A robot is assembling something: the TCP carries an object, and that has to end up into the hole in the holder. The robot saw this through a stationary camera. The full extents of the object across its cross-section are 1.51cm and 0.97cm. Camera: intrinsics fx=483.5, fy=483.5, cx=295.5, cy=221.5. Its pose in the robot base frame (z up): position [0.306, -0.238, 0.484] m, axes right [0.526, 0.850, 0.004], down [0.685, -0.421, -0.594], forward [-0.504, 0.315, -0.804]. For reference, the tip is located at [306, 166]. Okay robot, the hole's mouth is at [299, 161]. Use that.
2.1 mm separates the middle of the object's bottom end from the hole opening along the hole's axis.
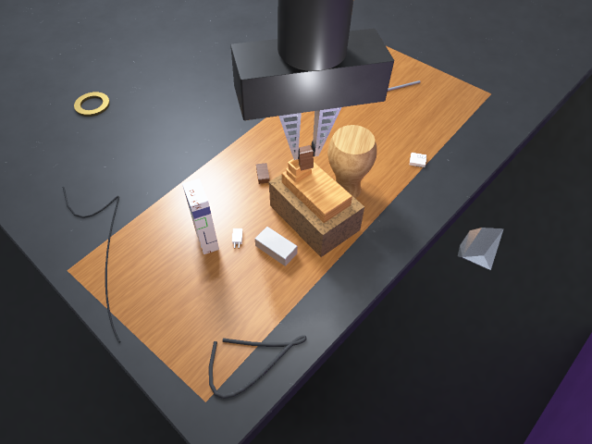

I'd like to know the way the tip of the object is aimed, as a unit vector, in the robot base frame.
[0.02, 0.07, -1.00]

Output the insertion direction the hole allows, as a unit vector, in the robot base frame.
[0.00, 0.00, -1.00]

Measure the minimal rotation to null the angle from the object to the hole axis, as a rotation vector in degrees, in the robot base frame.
[-4, 1, 0]

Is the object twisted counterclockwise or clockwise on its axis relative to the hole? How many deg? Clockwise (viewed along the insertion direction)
clockwise, 25°

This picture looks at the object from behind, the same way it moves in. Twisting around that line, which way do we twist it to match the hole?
Counterclockwise.

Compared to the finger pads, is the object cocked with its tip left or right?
right

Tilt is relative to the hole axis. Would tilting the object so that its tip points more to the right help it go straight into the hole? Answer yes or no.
no

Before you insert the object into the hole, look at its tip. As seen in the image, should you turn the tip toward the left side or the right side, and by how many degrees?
The left side, 4 degrees

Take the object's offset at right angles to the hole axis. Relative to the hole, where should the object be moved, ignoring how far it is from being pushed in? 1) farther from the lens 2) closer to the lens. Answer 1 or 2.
1

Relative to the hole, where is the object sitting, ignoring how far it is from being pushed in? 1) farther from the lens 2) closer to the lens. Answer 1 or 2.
2

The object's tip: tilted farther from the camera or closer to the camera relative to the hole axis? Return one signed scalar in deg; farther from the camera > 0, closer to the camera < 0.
1

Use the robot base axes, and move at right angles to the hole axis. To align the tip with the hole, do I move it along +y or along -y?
-y
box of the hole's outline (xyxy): [290, 155, 307, 168]
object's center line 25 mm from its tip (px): [305, 151]
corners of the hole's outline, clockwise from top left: [290, 162], [301, 155], [307, 161], [296, 168]
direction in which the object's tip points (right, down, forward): [0.06, 0.57, 0.82]
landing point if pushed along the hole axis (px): [306, 168]
